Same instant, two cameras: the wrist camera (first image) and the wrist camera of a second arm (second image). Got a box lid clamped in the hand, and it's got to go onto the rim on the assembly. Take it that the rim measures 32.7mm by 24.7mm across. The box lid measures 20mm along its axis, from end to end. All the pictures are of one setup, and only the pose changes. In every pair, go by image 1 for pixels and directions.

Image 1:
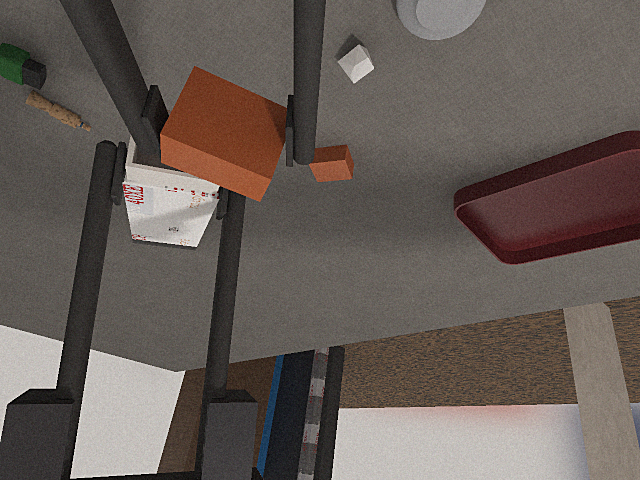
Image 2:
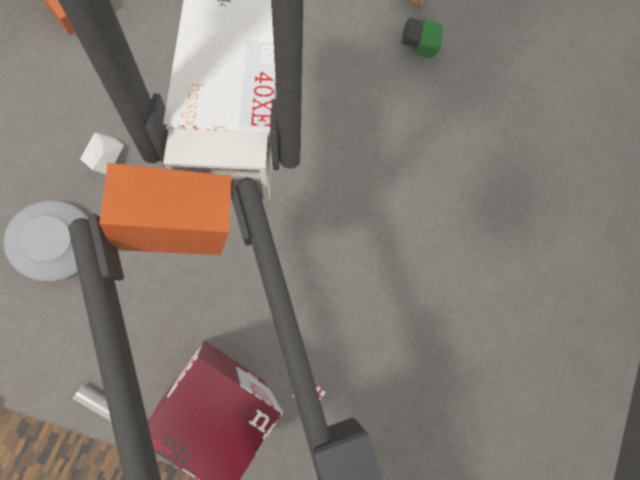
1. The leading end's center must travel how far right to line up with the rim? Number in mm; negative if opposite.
-16
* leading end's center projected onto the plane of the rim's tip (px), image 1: x=224, y=153

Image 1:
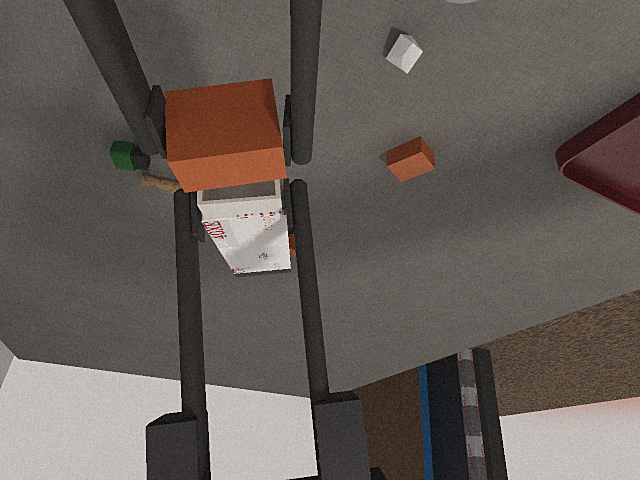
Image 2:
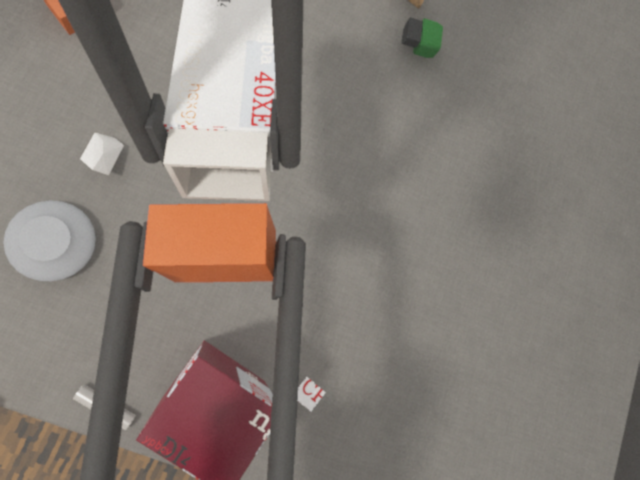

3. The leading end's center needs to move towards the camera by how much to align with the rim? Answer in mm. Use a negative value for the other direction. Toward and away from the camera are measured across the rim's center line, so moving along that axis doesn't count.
2
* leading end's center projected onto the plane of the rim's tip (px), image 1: x=237, y=168

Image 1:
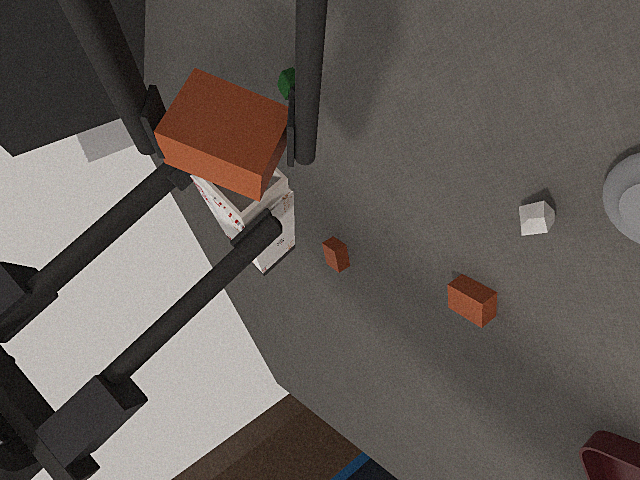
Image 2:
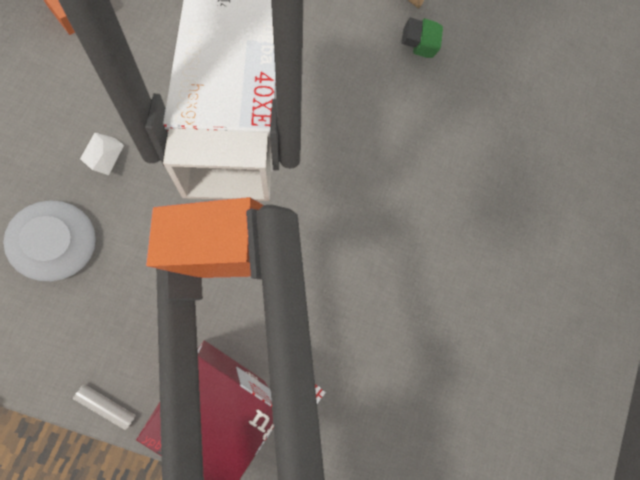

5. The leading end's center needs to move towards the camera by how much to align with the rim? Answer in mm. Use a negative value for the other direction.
3

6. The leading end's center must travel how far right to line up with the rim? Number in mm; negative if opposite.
1
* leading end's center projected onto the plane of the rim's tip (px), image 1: x=233, y=165

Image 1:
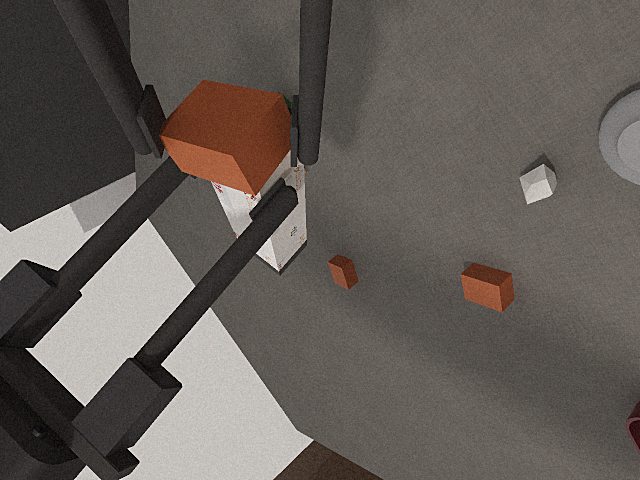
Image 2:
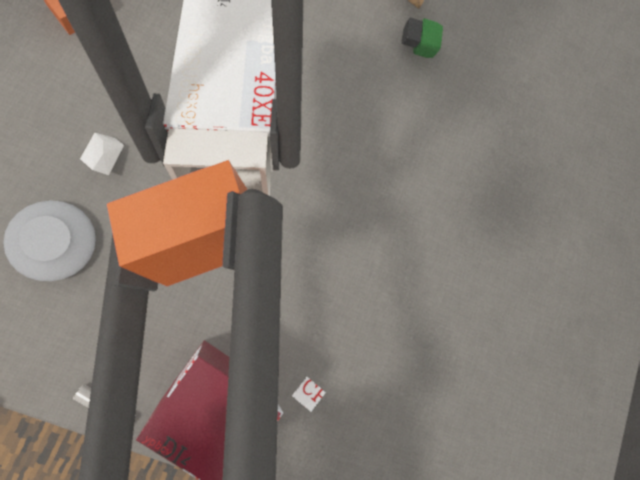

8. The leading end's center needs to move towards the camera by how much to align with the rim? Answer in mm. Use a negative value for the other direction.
-12

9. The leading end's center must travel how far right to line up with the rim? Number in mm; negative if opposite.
4
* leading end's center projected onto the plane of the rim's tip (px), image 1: x=244, y=172
